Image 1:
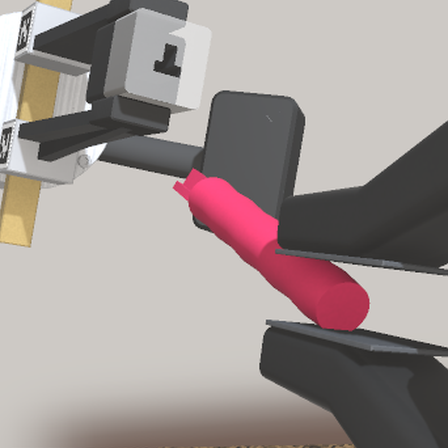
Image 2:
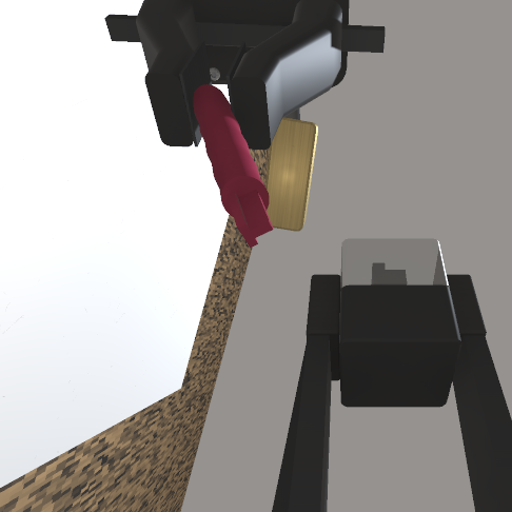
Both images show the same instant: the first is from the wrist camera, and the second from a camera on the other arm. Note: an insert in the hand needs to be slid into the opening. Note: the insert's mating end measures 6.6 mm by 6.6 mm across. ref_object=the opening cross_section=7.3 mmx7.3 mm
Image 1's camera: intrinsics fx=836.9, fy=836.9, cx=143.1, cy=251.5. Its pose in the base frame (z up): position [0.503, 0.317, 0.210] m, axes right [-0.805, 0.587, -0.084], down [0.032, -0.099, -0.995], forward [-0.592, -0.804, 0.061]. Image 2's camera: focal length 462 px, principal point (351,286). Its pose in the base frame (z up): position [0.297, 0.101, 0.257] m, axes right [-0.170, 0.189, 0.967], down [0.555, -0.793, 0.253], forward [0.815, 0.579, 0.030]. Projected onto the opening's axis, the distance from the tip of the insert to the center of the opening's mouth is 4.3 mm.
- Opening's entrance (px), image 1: (169,59)
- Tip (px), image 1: (189,181)
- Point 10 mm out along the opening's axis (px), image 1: (188,53)
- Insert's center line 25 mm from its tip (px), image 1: (237,221)
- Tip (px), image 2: (257,231)
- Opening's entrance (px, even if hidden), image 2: (388,275)
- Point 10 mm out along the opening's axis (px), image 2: (385,247)
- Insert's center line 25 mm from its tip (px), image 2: (235,171)
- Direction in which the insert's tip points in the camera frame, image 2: [0.35, 0.68, -0.64]
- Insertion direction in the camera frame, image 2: [0.00, 0.69, -0.73]
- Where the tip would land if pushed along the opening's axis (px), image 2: (254,244)
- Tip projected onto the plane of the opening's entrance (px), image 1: (181,182)
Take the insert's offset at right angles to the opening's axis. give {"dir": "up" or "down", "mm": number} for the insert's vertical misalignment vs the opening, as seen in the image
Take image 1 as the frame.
{"dir": "down", "mm": 29}
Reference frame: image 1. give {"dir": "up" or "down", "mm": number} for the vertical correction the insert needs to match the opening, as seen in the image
{"dir": "up", "mm": 29}
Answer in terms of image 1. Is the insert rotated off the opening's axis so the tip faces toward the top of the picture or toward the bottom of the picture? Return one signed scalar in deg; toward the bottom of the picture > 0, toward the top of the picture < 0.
-20.2
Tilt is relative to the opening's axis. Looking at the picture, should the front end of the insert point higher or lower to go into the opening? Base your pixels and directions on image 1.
lower
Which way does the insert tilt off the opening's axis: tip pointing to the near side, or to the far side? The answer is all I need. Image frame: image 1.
Far side
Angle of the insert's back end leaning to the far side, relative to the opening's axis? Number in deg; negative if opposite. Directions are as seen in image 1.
-5.1
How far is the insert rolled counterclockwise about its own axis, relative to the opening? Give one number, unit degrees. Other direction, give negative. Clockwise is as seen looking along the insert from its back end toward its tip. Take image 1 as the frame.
-16.3
